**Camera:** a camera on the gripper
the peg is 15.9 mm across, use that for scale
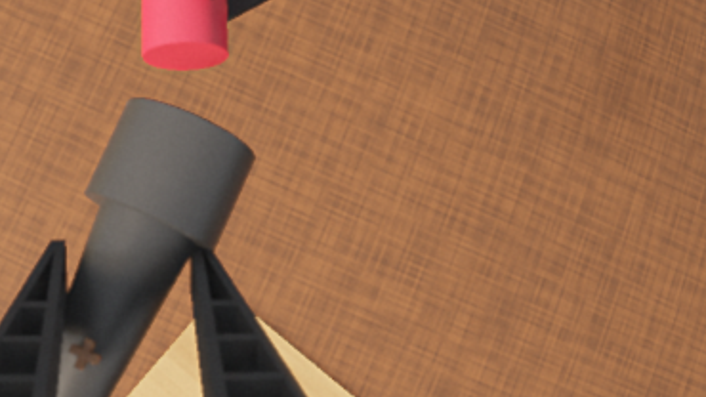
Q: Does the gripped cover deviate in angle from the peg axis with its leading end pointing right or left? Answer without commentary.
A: Right

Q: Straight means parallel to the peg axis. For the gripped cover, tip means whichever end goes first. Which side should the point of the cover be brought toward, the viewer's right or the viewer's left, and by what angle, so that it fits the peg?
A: The viewer's left, 25°

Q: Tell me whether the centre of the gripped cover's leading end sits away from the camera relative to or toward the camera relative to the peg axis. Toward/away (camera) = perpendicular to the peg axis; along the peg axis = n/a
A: Toward

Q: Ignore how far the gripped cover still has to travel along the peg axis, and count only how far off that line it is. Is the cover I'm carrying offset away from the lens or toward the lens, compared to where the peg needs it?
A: It's offset toward the lens.
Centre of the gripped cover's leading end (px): [191, 129]
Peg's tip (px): [185, 56]
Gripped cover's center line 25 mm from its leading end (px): [133, 257]
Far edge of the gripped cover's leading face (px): [192, 144]
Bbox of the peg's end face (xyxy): [142, 42, 228, 70]
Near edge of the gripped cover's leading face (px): [190, 111]
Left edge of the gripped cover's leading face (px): [128, 102]
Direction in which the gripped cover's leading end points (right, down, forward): [0.41, -0.89, 0.20]
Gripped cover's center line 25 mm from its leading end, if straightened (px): [194, 269]
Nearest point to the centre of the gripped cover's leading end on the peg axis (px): [187, 134]
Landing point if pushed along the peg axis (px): [189, 50]
